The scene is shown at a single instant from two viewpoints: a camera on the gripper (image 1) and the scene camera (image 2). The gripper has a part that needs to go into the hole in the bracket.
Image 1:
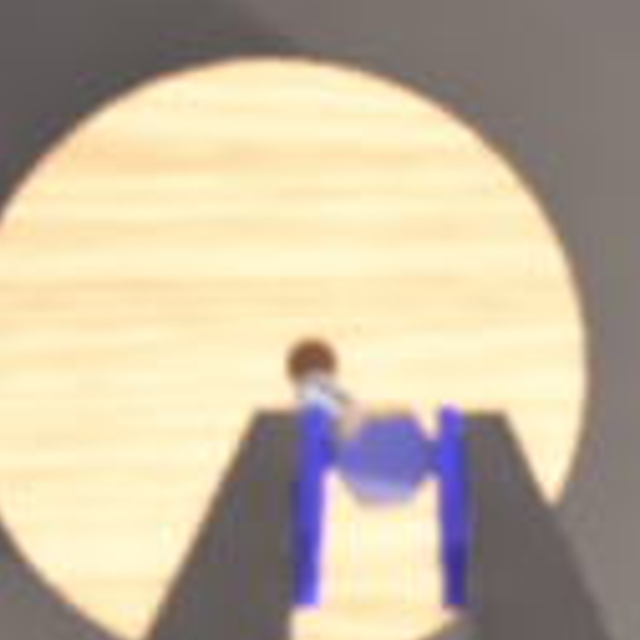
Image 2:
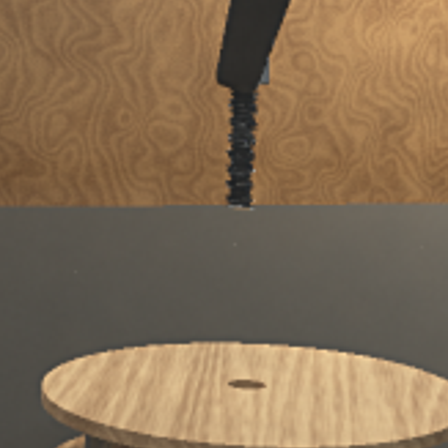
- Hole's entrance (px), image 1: (312, 365)
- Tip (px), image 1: (316, 400)
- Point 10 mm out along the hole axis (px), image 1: (318, 380)
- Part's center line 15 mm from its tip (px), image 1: (351, 430)
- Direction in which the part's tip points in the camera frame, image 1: [-0.33, -0.27, 0.90]
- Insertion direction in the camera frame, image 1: [-0.19, -0.29, 0.94]
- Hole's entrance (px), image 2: (246, 384)
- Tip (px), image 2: (239, 208)
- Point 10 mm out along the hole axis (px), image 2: (249, 334)
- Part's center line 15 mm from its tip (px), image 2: (242, 129)
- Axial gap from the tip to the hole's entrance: 35.1 mm
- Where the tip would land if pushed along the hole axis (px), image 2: (230, 386)
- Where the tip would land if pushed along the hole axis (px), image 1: (294, 343)
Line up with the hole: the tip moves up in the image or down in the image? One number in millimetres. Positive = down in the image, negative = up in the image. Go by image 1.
+3.1
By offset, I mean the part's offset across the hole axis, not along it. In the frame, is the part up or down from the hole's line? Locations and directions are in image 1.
It's up from the line in the frame.
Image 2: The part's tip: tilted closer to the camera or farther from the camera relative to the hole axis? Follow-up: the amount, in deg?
8.5° closer
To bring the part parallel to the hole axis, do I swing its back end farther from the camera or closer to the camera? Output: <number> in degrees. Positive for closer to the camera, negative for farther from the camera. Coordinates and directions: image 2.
+8.5
